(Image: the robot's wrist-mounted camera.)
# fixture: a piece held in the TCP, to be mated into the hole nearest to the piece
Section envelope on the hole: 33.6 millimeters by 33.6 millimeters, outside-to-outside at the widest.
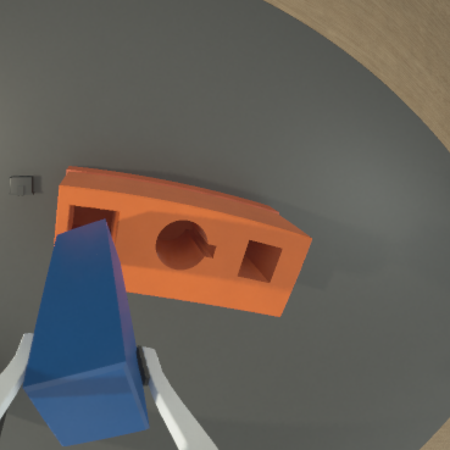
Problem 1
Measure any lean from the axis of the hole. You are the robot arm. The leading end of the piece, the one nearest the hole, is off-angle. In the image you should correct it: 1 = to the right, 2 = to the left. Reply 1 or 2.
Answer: 1
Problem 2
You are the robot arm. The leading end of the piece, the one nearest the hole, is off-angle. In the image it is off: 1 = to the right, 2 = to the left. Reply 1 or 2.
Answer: 2
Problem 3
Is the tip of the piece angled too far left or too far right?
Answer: Too far left
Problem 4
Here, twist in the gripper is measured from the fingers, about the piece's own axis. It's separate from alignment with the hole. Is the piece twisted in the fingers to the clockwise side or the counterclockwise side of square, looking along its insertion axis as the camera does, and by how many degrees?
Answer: the counterclockwise side, 27 degrees
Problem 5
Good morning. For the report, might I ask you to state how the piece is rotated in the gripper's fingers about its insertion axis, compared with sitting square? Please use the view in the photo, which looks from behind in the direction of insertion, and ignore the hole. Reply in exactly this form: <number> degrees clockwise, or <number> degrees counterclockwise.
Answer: 27 degrees counterclockwise
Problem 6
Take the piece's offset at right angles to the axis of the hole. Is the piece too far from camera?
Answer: Yes
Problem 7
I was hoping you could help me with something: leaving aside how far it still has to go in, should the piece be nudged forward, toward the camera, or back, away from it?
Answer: forward
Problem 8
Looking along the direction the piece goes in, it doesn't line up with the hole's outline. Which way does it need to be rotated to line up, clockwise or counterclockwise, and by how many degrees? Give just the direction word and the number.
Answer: clockwise 26
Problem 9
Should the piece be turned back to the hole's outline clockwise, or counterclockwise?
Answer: clockwise
